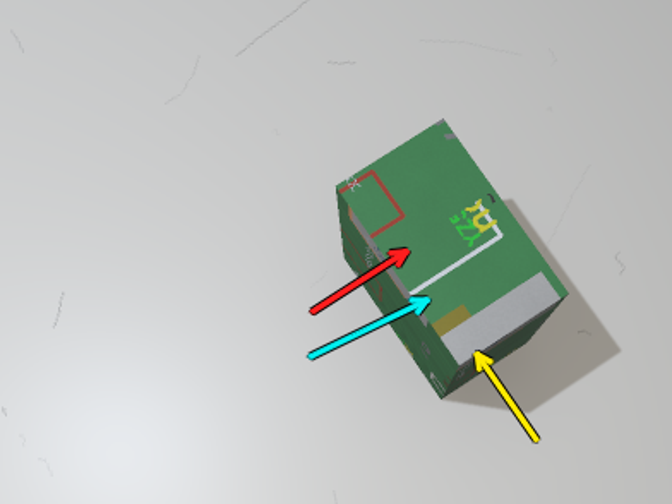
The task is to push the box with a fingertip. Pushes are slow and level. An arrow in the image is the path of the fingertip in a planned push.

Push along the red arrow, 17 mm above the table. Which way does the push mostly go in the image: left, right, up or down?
right

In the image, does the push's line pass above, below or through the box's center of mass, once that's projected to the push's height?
Above it

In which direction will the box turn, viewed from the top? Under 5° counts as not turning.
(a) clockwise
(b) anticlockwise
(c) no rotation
a
